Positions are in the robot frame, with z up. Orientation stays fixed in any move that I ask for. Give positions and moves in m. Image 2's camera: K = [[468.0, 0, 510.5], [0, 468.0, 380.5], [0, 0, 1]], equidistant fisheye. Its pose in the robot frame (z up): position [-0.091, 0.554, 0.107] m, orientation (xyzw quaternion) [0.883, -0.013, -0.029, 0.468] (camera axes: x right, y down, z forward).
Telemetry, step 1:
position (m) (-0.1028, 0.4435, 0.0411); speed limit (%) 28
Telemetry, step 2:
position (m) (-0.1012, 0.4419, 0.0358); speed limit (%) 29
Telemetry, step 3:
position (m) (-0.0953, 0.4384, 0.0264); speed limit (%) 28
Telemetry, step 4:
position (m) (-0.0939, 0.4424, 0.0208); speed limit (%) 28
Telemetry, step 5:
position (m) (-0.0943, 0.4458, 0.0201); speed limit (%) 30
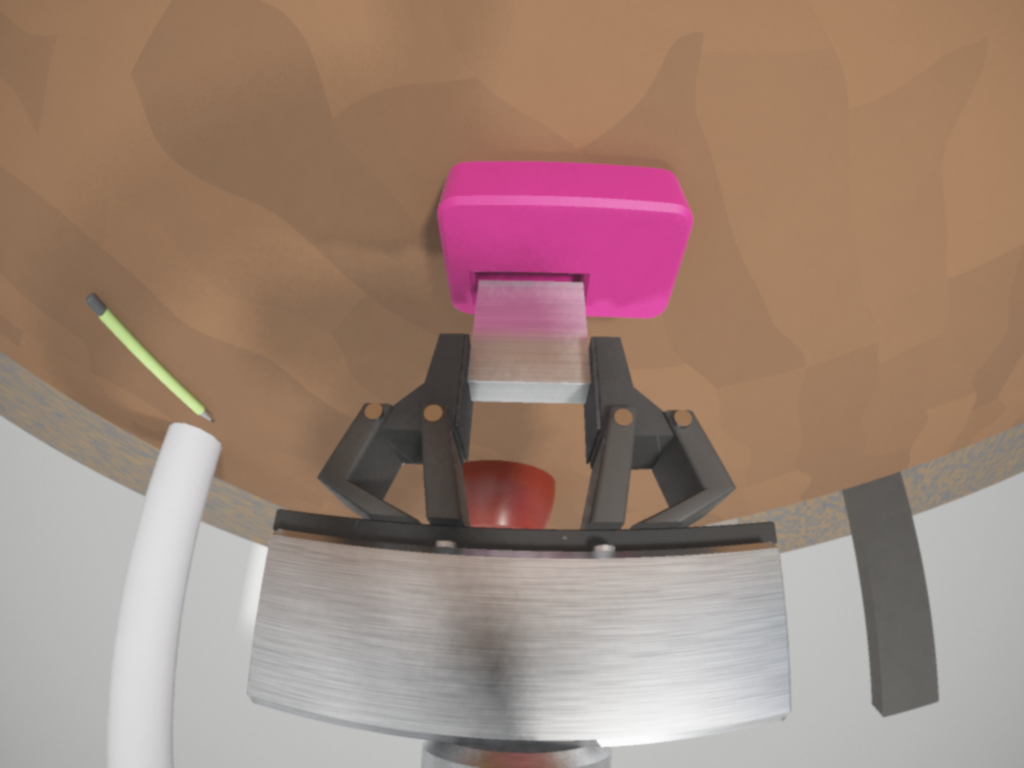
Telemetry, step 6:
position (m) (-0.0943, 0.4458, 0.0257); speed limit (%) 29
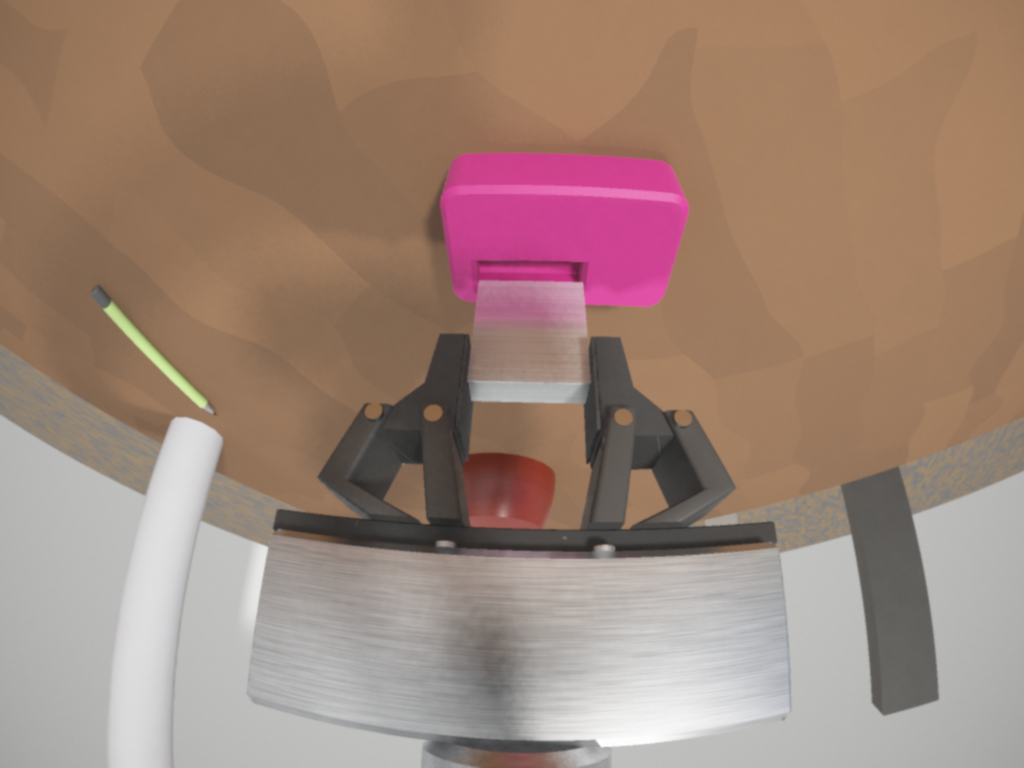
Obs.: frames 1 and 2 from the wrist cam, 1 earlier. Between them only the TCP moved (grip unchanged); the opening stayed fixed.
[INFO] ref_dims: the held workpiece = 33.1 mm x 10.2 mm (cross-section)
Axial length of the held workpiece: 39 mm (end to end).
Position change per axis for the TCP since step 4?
(-0.0004, 0.0034, 0.0049)

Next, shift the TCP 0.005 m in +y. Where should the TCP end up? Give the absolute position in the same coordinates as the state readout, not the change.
(-0.0943, 0.4508, 0.0257)
